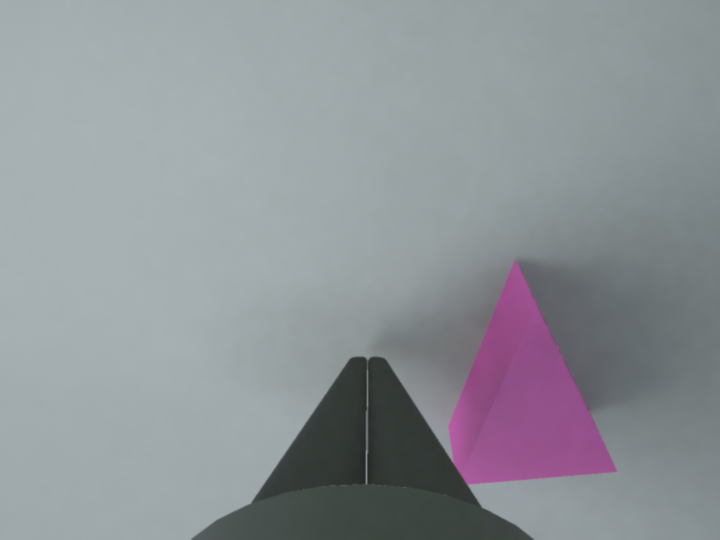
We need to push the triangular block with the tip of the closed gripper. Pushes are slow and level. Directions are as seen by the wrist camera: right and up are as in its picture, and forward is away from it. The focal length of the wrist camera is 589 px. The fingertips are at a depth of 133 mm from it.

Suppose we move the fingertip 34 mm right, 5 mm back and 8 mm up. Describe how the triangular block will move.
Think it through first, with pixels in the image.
The push goes from [367, 362] to [525, 329].
In the image, it goes mostly right.
The center of mass is at [526, 398]. Projected to the push's height, it's at [522, 387].
The push's line passes above the center of mass.
Pushing right, above the center of mass, turns it clockwise.
Answer: It slides, and turns clockwise by about 35° (seen from above).

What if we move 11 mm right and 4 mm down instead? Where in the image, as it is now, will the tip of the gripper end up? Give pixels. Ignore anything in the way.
[417, 381]

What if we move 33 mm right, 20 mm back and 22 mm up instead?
[539, 262]
